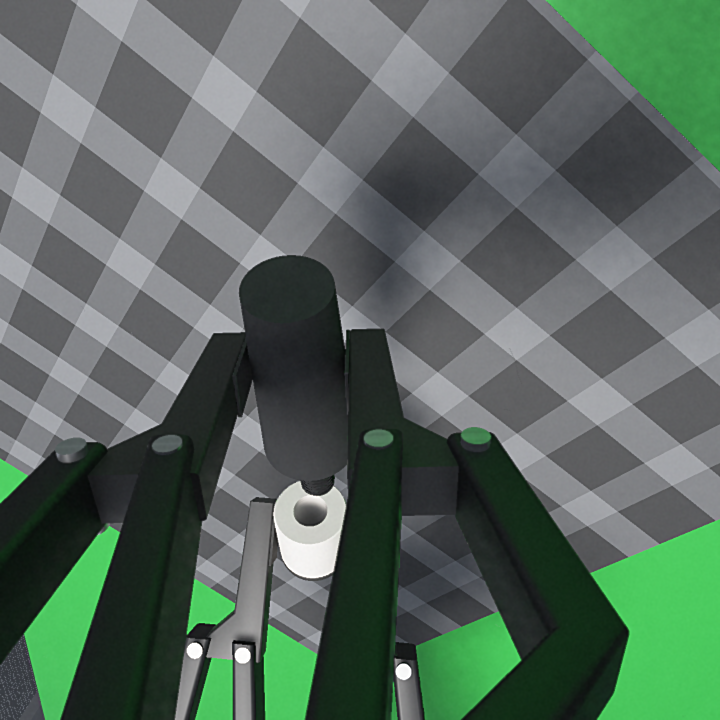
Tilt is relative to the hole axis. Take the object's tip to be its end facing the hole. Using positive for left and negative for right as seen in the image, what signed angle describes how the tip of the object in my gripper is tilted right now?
-2°
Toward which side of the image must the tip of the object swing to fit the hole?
Left
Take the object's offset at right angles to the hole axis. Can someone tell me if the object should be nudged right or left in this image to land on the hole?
It should be nudged left.
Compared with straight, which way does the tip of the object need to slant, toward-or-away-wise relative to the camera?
Toward the camera
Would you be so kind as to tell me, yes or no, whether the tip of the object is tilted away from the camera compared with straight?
Yes
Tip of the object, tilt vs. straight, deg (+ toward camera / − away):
-2°
